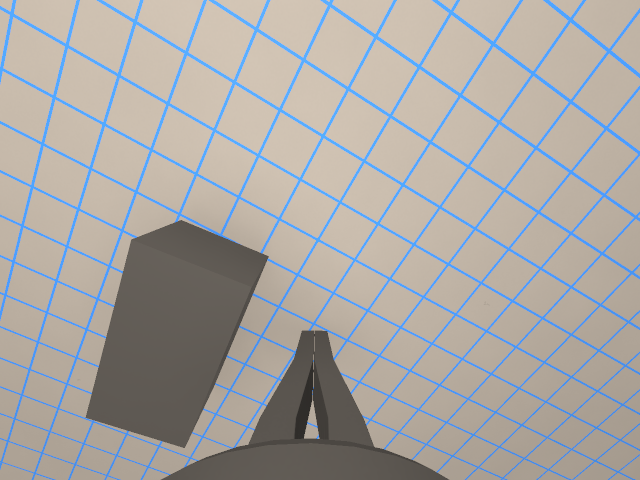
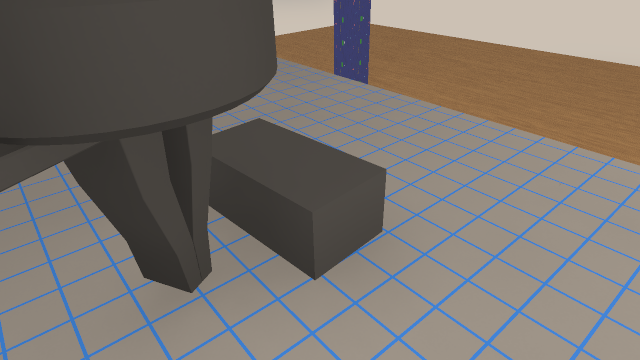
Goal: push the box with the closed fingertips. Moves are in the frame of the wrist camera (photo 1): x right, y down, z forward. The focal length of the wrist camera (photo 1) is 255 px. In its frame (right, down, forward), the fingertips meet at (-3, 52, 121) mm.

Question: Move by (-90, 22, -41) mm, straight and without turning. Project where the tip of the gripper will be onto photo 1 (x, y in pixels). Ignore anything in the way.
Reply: (27, 473)

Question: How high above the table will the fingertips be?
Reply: 53 mm

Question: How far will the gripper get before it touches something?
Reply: About 36 mm
